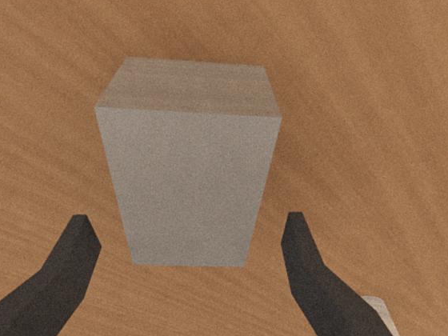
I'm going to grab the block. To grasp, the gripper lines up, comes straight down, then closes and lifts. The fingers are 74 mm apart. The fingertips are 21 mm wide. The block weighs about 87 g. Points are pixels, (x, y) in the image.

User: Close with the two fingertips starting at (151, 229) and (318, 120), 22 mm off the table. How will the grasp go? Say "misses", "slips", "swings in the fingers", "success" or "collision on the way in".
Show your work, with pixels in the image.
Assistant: Way in: a finger hits the block at (130, 252).
Answer: collision on the way in
